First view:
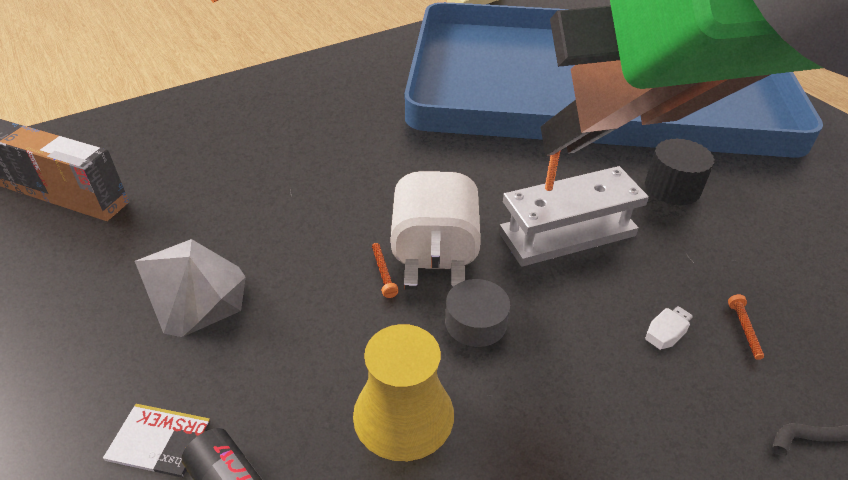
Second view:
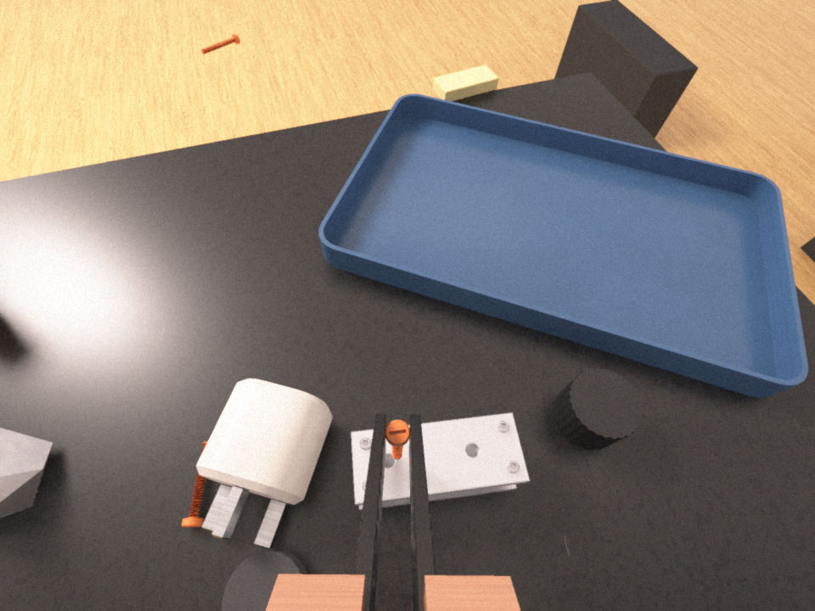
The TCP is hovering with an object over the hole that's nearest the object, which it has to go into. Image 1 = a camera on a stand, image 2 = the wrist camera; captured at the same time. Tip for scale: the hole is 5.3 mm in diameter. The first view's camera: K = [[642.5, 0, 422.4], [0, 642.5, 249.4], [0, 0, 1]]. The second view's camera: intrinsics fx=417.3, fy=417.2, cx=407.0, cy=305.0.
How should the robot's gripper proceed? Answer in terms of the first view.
Move the object 0.0026 m to the left and 0.0024 m toward the viewer. Then push it straight in.
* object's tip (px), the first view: x=548, y=188
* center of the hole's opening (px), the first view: x=540, y=202
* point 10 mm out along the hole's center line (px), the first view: x=543, y=186
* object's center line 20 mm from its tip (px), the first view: x=555, y=154
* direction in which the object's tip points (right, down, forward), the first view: [-0.01, 0.71, 0.70]
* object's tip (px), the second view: x=397, y=454
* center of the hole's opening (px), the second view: x=388, y=460
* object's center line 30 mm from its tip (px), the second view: x=397, y=434
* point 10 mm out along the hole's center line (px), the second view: x=387, y=455
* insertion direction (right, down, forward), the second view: [-0.03, 0.51, 0.86]
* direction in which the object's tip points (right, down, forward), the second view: [-0.03, 0.51, 0.86]
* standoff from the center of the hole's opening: 0.0072 m
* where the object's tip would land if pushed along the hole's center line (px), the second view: x=397, y=458
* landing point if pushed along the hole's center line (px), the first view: x=546, y=200
